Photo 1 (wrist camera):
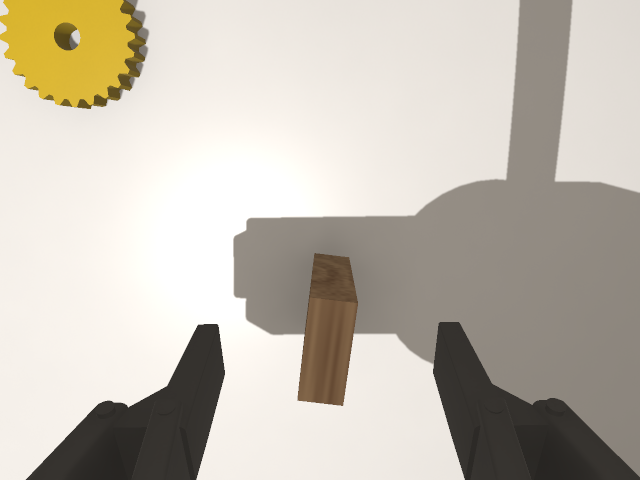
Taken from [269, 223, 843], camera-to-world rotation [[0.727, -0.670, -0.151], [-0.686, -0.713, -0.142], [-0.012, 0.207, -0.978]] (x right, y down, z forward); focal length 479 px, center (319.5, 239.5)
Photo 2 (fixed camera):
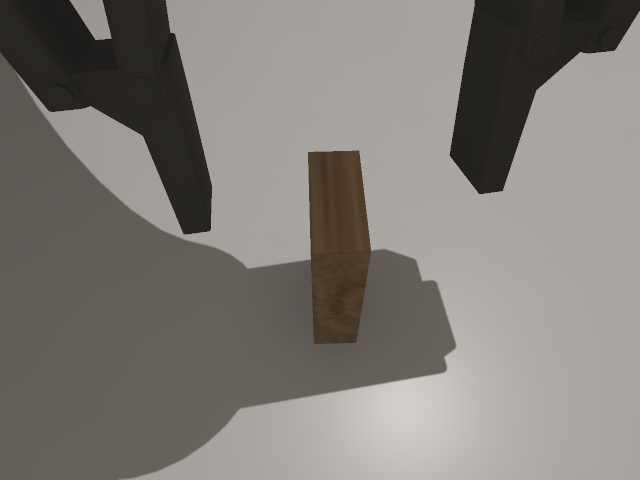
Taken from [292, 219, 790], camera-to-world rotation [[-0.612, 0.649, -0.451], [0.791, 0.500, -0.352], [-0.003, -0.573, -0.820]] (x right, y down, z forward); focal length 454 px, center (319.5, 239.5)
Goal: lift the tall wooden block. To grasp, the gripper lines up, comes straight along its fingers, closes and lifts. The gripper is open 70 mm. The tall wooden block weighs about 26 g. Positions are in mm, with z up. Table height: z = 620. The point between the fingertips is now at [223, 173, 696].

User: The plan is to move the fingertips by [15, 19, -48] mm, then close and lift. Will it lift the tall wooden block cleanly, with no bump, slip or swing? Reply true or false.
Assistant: true

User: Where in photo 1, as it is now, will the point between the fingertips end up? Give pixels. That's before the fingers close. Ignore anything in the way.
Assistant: [322, 245]

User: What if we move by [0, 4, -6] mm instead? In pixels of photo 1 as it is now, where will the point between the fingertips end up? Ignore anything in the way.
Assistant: [320, 334]

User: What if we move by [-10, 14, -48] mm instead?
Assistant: [287, 292]
